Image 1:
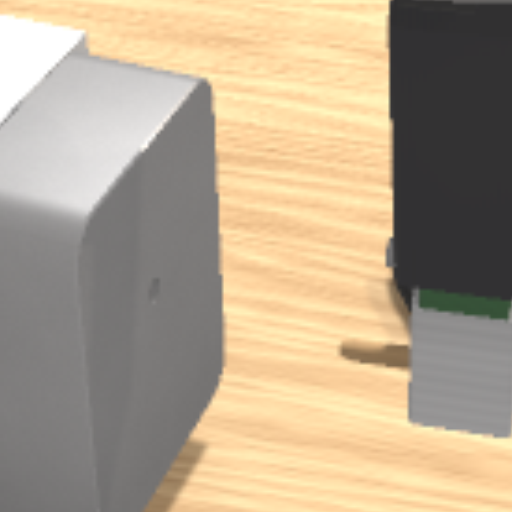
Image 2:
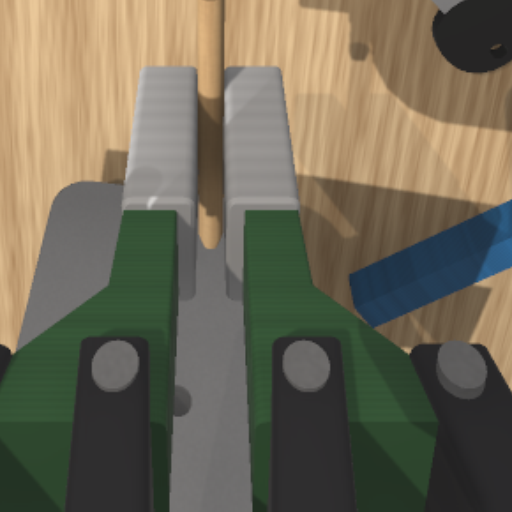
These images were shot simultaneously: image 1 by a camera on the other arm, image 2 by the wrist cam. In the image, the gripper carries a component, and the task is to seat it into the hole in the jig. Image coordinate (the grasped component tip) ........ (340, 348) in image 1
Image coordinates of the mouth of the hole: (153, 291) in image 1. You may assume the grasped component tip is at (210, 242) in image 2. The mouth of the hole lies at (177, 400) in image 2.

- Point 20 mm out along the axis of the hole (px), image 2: (195, 325)
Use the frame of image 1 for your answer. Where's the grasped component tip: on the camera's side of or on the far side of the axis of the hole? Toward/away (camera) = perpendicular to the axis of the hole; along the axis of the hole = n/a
Far side
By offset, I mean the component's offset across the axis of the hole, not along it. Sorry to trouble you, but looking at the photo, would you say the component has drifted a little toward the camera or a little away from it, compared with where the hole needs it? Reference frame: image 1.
away
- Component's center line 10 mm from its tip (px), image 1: (395, 356)
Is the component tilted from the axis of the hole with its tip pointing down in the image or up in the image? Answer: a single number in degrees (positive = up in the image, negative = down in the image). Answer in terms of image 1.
-6
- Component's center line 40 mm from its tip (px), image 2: (210, 40)
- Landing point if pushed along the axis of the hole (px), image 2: (177, 387)
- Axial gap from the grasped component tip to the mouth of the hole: 36.9 mm
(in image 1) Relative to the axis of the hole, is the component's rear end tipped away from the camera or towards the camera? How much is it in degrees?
Away, 8°
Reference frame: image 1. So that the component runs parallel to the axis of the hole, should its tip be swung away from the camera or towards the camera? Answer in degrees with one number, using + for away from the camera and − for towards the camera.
8
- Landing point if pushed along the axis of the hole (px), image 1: (154, 300)
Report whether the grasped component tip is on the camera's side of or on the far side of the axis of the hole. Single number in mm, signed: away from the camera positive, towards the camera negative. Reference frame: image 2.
2.2
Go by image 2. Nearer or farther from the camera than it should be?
farther
